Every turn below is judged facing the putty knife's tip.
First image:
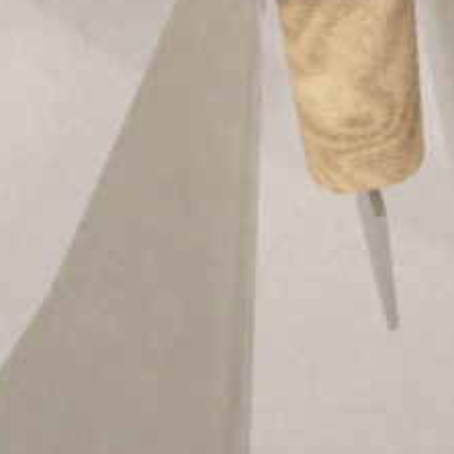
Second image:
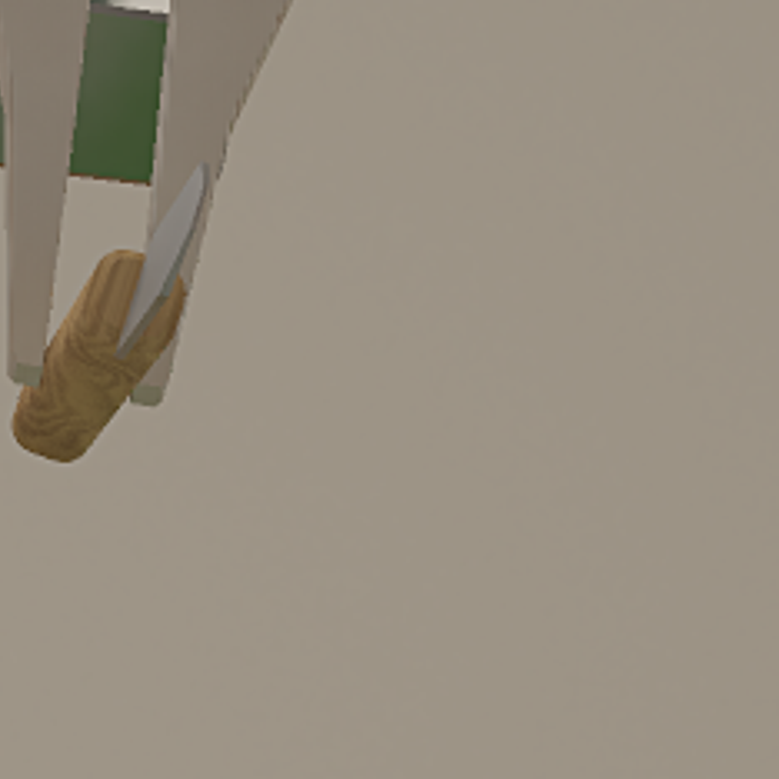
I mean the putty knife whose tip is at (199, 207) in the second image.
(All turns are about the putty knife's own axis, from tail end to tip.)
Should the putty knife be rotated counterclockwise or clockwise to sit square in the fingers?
counterclockwise
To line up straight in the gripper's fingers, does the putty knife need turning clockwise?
no
